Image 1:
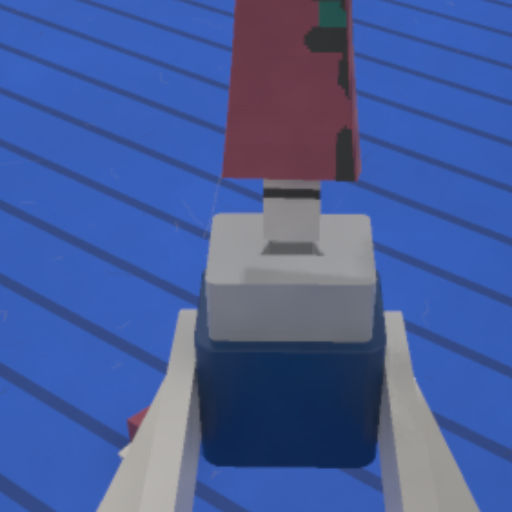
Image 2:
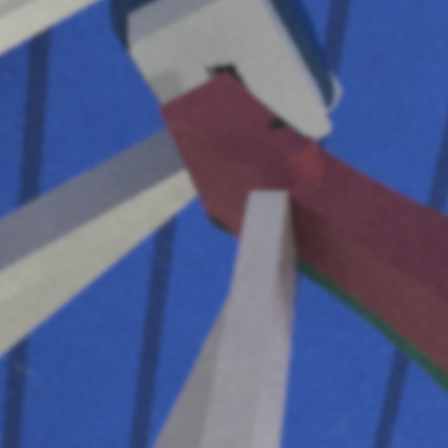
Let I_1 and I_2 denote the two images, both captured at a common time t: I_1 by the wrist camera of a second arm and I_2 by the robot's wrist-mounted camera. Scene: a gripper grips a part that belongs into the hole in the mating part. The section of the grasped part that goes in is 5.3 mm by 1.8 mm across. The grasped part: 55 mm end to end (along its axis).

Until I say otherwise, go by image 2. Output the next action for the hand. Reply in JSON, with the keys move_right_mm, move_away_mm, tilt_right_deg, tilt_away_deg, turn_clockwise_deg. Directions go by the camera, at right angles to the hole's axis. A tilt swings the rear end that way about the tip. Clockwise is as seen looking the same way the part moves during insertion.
{"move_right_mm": 4.1, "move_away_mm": -1.6, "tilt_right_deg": -20, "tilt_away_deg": 7, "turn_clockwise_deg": -7}
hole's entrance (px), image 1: (291, 247)
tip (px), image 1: (292, 238)
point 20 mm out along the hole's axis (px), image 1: (292, 55)
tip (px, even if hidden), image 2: (193, 132)
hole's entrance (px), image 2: (233, 90)
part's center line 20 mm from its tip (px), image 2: (290, 197)
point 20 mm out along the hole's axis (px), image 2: (254, 196)
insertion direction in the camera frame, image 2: [-0.19, -0.51, 0.84]
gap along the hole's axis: 4 mm
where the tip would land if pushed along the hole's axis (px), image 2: (190, 113)
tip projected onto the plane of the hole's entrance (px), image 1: (292, 273)
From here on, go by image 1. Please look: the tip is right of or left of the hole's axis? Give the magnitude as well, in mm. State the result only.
0 mm
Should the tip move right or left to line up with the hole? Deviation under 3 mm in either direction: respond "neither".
neither
